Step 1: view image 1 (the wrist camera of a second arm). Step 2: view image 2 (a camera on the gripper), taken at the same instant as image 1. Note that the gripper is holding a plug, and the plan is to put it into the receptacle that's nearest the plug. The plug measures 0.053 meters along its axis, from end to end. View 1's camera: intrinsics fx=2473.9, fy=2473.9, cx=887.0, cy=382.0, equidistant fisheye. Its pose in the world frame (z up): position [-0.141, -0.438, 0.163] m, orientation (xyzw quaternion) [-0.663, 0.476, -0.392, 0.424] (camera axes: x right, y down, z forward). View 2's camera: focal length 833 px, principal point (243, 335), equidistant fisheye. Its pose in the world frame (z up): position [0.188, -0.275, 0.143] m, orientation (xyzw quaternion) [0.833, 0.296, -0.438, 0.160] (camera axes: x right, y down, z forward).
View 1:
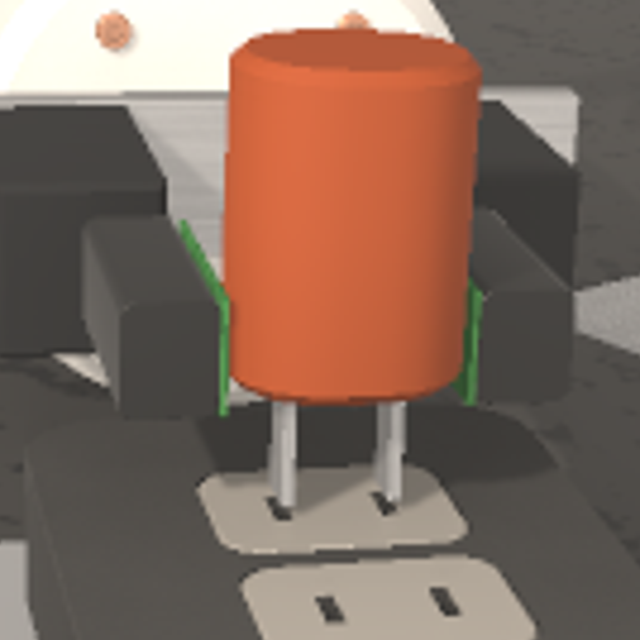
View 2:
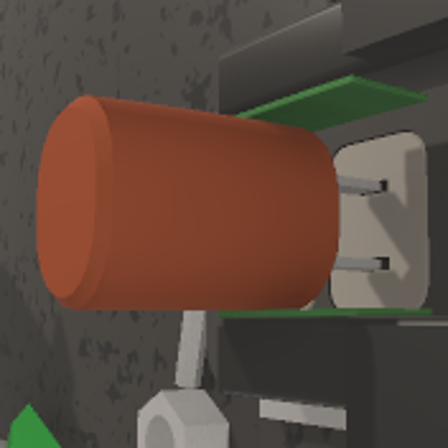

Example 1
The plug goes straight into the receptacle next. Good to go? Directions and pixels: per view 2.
Yes. It's lined up and straight, so guide it straight in.
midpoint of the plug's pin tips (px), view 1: (334, 495)
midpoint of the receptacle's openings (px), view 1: (331, 505)
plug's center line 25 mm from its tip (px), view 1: (343, 290)
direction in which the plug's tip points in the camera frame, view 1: [-0.12, 0.94, 0.33]
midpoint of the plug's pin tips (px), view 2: (368, 226)
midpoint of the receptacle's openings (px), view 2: (374, 225)
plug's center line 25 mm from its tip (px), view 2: (242, 215)
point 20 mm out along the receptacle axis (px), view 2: (277, 215)
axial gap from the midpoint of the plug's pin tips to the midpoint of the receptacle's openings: 1.3 mm
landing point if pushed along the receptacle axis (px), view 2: (374, 227)
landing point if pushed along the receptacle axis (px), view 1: (334, 505)
